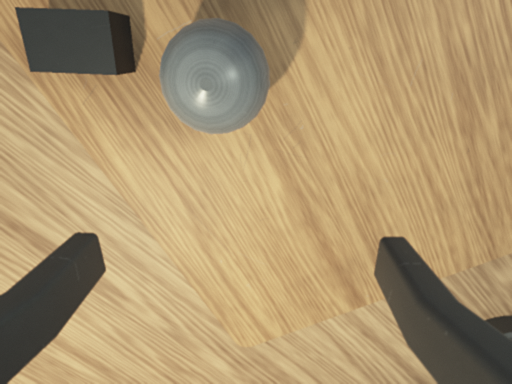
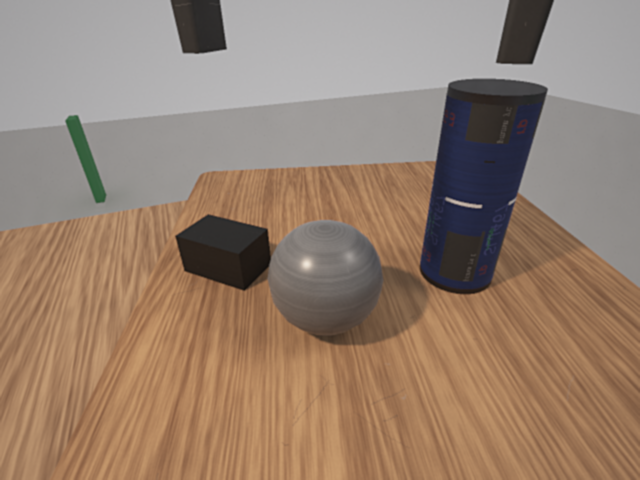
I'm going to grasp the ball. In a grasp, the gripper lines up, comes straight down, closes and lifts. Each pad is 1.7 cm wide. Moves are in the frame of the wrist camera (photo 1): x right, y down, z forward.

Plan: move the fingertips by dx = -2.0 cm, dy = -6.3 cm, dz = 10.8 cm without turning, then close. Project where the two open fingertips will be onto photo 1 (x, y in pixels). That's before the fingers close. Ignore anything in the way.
(149, 130) and (285, 130)

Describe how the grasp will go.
It slips out as the fingers close.

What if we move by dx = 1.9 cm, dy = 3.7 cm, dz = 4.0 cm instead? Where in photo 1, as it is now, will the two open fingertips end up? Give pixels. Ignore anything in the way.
(185, 315) and (385, 319)

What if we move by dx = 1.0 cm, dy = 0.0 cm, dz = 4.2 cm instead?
(167, 236) and (364, 238)
